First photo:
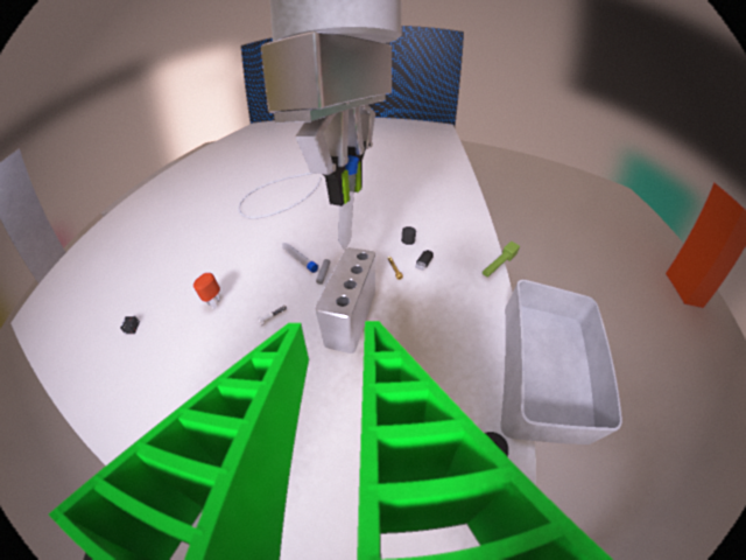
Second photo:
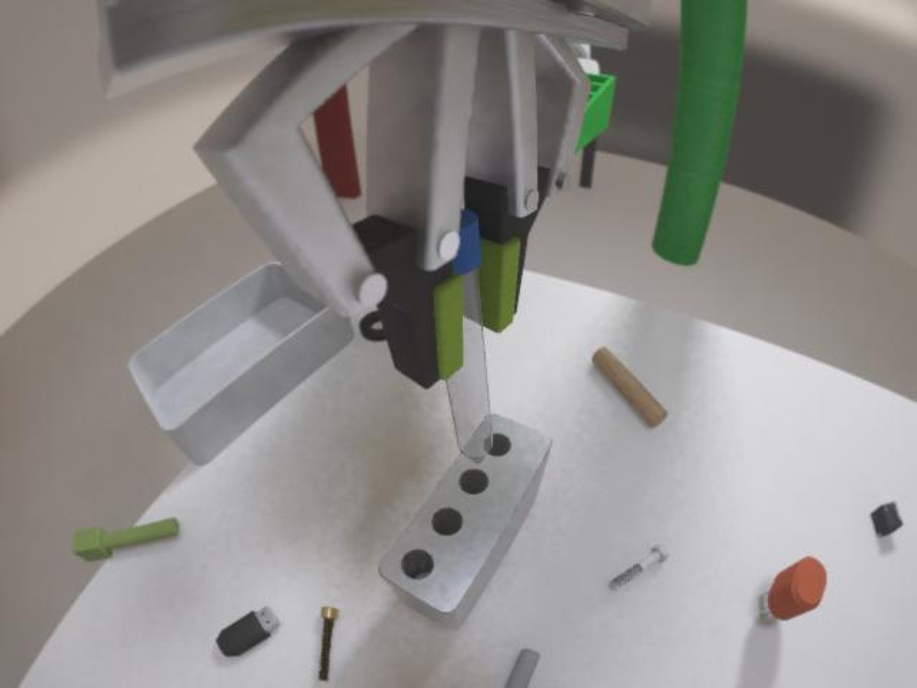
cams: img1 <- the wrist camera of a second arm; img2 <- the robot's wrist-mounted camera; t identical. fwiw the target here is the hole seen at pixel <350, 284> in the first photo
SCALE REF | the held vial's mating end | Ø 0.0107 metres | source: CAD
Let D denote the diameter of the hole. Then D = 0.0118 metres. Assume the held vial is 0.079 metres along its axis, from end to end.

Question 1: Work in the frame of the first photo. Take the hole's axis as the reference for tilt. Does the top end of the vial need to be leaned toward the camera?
No

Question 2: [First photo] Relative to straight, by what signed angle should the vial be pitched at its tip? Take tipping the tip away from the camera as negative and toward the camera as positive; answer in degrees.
+3°

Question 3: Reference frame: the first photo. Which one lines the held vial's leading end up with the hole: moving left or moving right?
right

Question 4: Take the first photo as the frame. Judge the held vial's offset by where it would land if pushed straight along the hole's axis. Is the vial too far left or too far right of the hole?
left

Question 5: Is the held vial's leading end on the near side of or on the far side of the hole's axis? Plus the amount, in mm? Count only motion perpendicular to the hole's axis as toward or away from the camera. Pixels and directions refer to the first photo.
9.7 mm to the far side

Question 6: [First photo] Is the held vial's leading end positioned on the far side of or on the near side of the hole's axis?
far side

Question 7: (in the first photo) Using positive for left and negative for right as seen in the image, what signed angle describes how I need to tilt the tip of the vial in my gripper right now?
-5°

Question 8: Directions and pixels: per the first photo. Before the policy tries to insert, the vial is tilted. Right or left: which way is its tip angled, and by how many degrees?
Left, 5 degrees

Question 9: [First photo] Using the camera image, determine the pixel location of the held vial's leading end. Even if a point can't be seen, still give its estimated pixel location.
[344, 248]

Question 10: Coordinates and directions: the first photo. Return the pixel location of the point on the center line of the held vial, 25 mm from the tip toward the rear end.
[345, 223]

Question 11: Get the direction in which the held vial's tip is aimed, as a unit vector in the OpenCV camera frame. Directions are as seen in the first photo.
[-0.10, 0.69, 0.72]

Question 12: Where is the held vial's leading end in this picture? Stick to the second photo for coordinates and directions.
[477, 460]

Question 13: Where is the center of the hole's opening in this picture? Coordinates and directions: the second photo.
[473, 481]

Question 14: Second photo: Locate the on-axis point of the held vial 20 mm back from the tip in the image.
[472, 421]

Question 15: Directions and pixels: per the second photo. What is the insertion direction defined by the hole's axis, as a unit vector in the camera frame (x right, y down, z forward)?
[0.03, 0.74, 0.67]

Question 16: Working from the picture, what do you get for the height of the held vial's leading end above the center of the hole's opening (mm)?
33.2

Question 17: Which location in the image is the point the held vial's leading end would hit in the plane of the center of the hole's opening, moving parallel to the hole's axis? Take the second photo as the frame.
[477, 503]

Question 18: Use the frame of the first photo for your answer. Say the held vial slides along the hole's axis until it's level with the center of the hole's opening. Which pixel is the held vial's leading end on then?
[346, 277]

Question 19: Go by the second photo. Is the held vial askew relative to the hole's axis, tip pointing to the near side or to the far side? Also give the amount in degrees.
3° to the near side

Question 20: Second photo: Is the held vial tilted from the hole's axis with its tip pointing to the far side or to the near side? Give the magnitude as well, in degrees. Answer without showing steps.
3° to the near side
